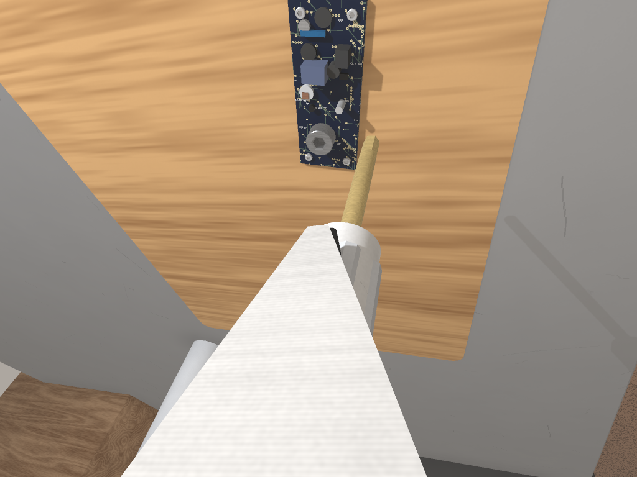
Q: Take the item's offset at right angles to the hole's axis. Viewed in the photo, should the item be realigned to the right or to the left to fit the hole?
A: Left
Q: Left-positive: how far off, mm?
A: -22 mm
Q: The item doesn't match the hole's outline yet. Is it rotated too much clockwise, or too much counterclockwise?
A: It's rotated too much counterclockwise.
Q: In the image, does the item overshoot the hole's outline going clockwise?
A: No.
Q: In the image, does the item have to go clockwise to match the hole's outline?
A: Yes.
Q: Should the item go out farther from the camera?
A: Yes
